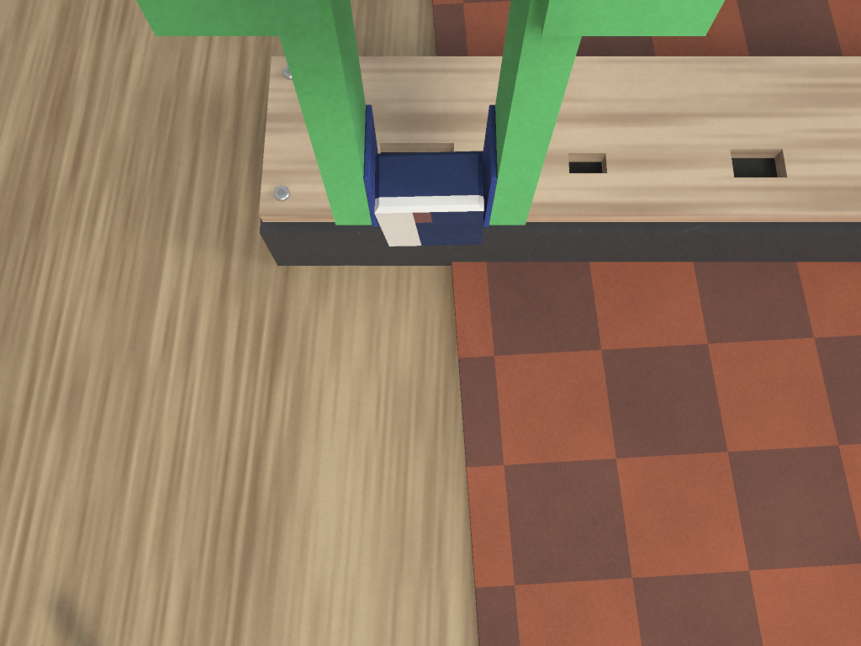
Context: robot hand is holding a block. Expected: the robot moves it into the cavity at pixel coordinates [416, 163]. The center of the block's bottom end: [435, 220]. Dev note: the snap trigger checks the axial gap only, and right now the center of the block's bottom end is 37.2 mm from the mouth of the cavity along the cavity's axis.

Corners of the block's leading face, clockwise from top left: [394, 200], [476, 198], [477, 241], [394, 243]
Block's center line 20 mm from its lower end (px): [429, 184]
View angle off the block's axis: 17.3 deg
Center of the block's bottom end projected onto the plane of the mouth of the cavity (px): [434, 287]
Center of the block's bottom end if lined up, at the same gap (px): [413, 70]

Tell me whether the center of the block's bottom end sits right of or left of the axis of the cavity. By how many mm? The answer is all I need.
Right, 4.0 mm

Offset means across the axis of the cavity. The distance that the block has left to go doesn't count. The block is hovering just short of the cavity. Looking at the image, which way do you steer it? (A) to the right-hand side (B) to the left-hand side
B

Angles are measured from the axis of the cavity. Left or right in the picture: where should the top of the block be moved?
Right

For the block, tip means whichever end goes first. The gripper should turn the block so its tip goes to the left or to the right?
So the tip goes to the left.

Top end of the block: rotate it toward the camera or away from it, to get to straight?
Away

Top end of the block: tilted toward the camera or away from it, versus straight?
Toward

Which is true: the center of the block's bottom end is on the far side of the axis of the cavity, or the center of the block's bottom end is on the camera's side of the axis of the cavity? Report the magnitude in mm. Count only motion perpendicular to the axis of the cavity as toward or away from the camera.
Camera's side, 34.1 mm
